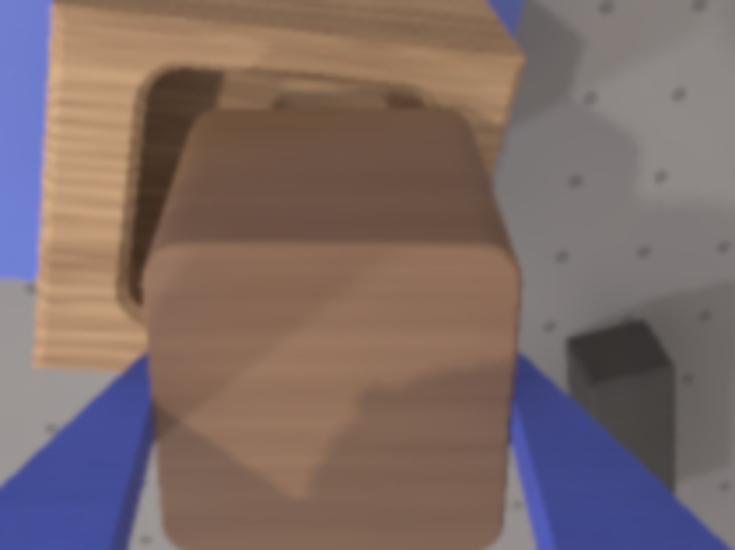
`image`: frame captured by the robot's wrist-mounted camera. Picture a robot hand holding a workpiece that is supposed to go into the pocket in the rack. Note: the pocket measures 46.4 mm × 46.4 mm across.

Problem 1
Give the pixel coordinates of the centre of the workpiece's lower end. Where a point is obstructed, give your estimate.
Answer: (331, 239)
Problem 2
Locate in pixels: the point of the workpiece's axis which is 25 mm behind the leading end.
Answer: (332, 305)
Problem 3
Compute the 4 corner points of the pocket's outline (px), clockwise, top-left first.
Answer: (150, 68), (440, 98), (380, 331), (124, 317)
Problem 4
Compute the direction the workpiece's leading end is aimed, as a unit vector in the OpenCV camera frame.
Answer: [0.00, -0.46, 0.89]
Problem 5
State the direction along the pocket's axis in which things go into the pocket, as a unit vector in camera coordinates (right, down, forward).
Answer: [-0.16, -0.60, 0.79]
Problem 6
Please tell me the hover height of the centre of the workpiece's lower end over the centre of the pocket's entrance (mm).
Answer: 8.1
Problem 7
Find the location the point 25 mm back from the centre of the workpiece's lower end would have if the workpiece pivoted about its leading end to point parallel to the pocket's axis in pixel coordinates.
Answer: (359, 329)
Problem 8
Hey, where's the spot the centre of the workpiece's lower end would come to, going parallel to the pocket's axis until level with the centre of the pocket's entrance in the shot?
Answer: (324, 214)
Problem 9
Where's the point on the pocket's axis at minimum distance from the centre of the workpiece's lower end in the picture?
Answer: (282, 237)
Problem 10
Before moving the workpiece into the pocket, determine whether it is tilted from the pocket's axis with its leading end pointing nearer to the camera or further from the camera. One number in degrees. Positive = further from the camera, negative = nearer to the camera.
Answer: 12
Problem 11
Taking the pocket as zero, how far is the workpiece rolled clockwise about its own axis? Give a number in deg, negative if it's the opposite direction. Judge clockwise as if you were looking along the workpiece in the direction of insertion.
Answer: -10
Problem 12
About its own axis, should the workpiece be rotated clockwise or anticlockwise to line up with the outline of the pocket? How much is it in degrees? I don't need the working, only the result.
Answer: 10 degrees clockwise
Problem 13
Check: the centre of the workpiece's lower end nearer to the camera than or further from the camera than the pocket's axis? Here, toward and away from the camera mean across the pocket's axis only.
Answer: Further
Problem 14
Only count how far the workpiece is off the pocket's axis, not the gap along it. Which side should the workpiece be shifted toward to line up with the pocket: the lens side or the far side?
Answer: the lens side
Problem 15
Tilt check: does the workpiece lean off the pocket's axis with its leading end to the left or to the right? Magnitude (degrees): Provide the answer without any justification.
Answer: 7 degrees right
